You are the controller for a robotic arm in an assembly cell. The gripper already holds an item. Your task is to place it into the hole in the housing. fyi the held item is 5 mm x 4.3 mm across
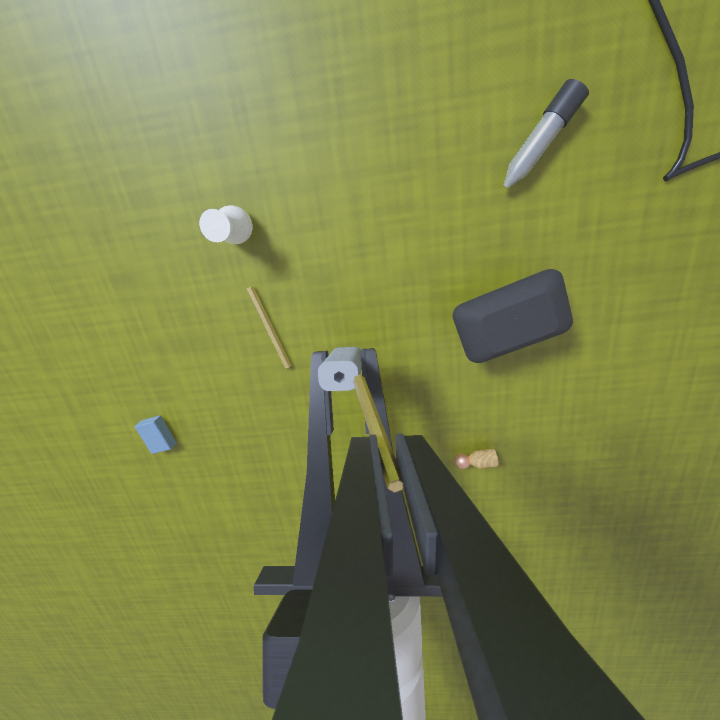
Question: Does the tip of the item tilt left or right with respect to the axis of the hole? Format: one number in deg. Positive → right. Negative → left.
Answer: -14
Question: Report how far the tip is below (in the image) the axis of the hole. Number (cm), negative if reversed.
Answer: -0.09
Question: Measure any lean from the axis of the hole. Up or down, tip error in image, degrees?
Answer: Up 17°
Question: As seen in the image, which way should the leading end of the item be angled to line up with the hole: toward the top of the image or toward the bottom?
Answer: bottom
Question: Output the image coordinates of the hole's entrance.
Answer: (339, 377)
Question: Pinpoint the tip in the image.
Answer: (358, 379)
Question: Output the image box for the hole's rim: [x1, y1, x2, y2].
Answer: [333, 371, 344, 382]
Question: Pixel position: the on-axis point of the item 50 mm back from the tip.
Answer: (390, 468)
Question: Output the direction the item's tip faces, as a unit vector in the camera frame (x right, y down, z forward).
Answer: [-0.17, -0.46, 0.87]
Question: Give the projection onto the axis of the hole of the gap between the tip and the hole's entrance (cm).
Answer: 0.67 cm
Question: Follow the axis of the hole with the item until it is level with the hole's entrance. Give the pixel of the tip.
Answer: (359, 375)
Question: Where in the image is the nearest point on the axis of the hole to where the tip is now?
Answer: (337, 380)
